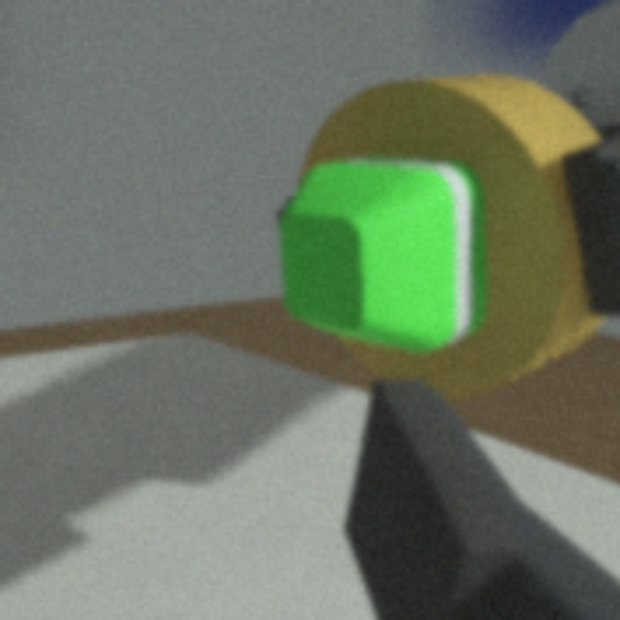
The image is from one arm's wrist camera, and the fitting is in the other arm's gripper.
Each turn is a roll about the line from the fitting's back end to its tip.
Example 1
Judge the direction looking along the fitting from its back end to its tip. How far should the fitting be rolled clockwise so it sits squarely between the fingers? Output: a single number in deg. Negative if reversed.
11.1

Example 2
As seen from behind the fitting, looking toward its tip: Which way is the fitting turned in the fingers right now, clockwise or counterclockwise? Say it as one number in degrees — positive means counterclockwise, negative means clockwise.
11.1
